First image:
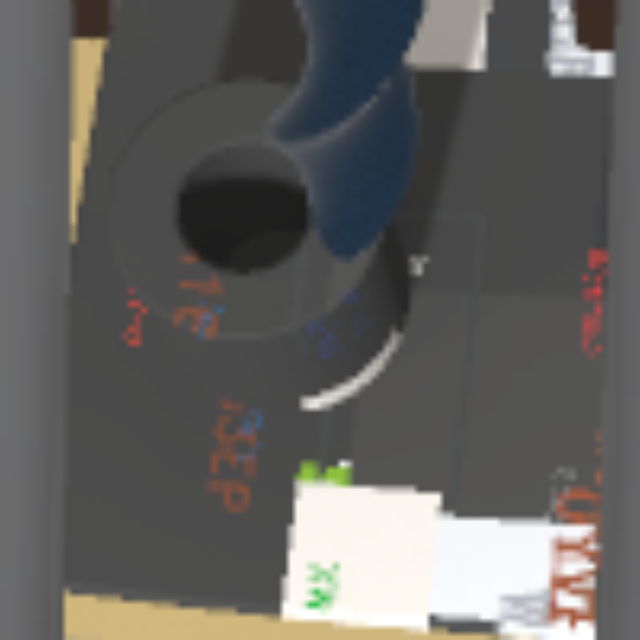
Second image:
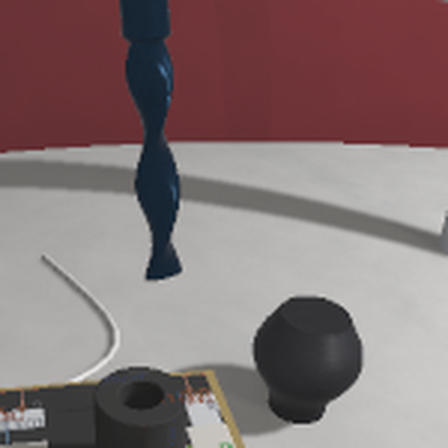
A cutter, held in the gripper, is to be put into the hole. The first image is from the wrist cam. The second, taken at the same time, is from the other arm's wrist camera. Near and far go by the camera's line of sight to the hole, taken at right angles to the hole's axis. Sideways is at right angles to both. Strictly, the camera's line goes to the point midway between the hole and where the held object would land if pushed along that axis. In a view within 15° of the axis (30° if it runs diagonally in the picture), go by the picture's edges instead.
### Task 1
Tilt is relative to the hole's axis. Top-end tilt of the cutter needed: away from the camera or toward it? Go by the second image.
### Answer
The top end needs tilting 4° toward the camera.
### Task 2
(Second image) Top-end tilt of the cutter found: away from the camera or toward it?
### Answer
The top end is tilted 4° away from the camera.
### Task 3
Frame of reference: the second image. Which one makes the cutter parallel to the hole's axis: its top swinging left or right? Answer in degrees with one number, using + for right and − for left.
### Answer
+6
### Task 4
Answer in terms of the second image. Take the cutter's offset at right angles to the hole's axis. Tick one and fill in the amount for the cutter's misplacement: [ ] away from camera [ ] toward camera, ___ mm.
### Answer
Away from camera, 14.1 mm
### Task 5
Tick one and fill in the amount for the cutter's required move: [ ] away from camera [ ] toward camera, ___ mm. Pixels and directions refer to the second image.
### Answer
Toward camera, 14.1 mm
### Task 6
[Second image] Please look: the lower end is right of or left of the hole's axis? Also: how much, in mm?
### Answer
4.7 mm right
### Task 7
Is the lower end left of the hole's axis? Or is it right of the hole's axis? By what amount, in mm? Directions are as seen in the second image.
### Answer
4.7 mm right
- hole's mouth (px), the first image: [244, 205]
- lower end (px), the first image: [339, 195]
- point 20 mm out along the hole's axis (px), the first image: [214, 136]
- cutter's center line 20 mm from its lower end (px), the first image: [342, 93]
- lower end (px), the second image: [163, 274]
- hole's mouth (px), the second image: [140, 394]
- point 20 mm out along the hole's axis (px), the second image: [143, 335]
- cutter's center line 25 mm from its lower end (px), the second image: [157, 187]
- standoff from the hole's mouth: 30.5 mm
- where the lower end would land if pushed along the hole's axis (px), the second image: [158, 364]
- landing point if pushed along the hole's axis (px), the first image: [372, 294]
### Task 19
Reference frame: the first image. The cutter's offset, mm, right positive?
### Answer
8.0 mm
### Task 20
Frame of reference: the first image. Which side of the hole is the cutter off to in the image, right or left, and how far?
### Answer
Right, 8.0 mm
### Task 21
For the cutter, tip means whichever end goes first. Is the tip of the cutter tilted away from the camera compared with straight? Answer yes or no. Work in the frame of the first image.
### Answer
no
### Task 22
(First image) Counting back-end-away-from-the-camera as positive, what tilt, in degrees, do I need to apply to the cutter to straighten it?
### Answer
-2 degrees
